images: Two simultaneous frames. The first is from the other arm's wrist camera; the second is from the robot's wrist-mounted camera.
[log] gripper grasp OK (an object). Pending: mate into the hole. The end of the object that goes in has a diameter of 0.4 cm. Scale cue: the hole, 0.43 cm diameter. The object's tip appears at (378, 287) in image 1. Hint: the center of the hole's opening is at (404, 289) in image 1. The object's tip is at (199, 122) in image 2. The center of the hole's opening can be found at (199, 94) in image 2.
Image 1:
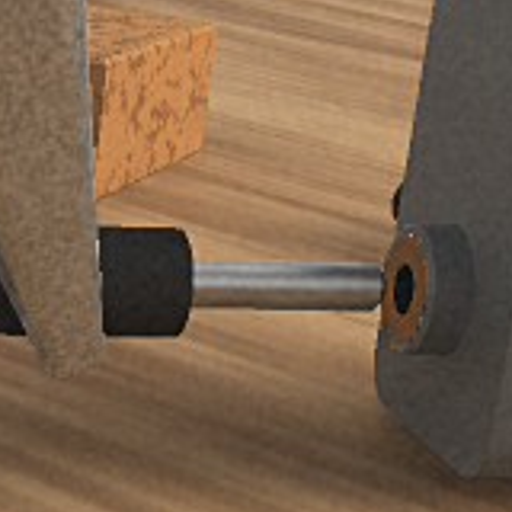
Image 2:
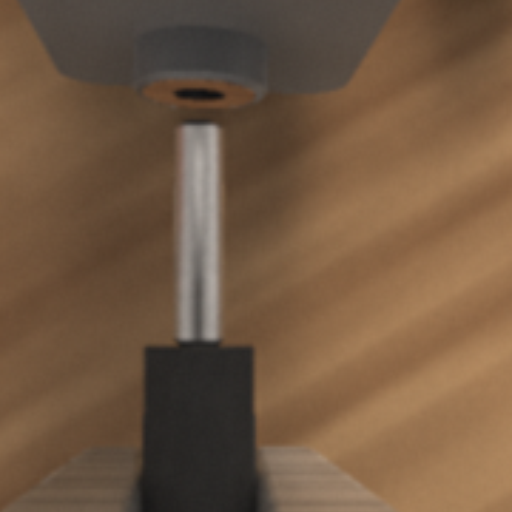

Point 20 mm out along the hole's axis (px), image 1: (175, 281)
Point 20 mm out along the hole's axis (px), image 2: (187, 341)

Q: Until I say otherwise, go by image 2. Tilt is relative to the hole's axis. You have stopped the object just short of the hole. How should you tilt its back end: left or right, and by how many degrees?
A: Left, 3°

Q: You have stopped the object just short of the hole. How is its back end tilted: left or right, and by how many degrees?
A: Right, 3°

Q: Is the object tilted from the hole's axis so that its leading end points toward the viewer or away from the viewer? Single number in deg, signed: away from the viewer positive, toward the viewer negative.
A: 0
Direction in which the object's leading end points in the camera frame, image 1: [0.97, -0.02, 0.24]
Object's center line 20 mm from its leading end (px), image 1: (152, 282)
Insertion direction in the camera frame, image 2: [0.05, -1.00, 0.07]
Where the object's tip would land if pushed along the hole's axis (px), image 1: (404, 288)
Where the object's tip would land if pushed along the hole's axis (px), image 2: (200, 94)
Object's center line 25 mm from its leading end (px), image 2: (199, 435)
